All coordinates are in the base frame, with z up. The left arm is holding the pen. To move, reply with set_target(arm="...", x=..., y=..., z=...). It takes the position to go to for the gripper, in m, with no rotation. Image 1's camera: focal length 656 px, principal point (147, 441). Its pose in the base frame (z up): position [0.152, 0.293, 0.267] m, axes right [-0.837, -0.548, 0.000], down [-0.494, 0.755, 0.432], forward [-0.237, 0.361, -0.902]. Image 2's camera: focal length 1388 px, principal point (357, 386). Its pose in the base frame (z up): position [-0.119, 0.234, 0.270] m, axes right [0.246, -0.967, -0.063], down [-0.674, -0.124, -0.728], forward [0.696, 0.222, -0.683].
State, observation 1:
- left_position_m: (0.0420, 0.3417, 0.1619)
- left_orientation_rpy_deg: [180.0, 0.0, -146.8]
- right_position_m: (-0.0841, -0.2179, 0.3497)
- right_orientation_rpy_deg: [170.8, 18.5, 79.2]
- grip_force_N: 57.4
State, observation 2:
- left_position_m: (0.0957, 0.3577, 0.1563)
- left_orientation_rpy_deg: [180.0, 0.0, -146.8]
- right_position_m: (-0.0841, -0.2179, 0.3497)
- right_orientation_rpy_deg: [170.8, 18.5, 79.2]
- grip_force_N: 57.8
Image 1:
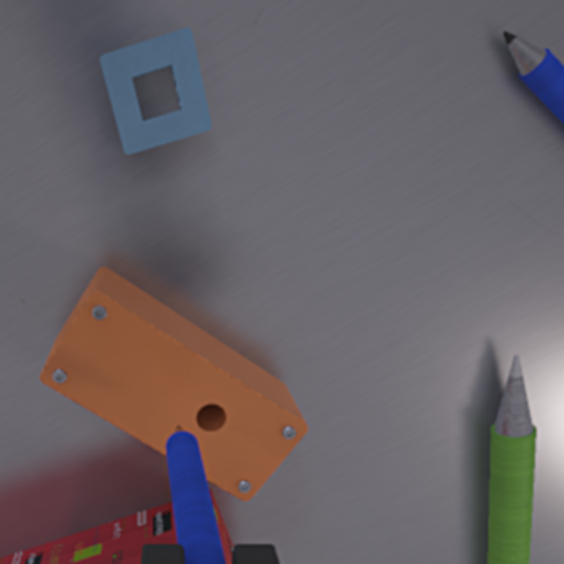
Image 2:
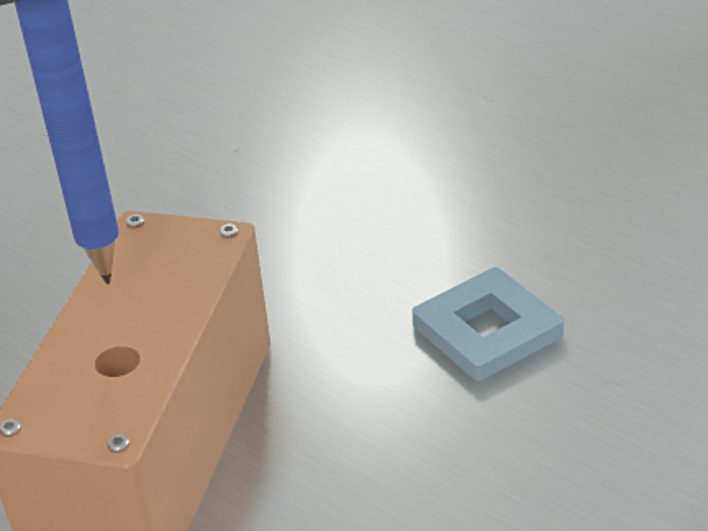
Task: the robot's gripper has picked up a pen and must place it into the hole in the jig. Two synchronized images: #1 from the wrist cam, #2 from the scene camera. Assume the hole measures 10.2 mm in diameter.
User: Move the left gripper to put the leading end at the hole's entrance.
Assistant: set_target(arm="left", x=0.0847, y=0.3536, z=0.1432)

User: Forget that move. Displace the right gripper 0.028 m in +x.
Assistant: set_target(arm="right", x=-0.0561, y=-0.2179, z=0.3497)

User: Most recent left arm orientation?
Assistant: [180.0, 0.0, -146.8]
